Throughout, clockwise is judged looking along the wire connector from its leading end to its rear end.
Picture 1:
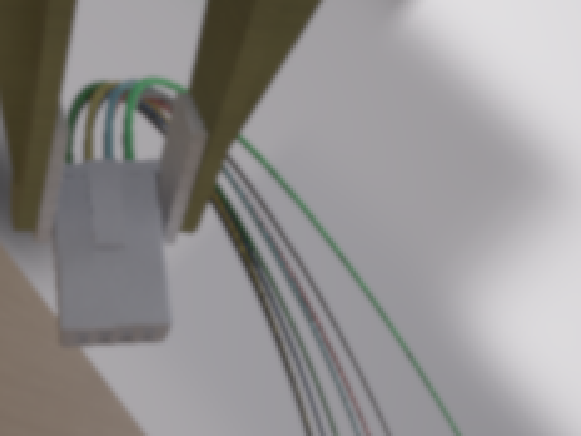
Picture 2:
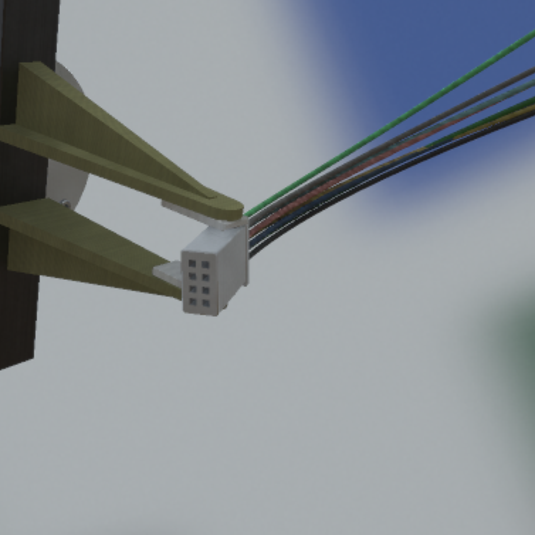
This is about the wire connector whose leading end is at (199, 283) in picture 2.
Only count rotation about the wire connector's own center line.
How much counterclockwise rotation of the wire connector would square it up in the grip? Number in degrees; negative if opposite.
-9
